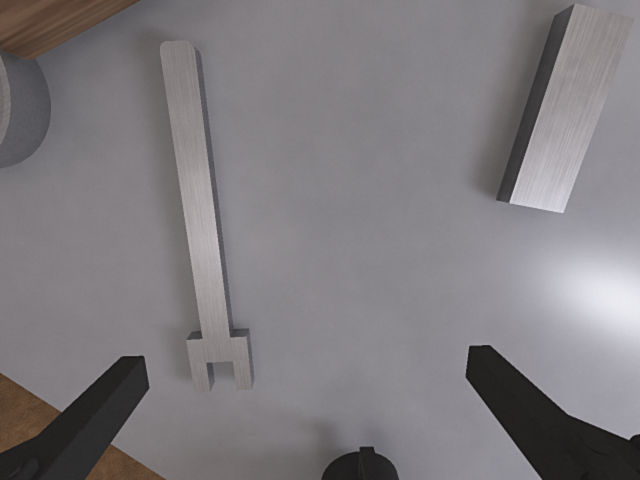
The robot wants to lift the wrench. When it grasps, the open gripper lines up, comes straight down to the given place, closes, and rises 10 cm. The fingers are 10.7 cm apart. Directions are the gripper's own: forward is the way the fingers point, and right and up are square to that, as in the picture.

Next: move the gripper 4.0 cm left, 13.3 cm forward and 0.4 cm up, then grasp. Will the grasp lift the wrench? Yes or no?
Yes
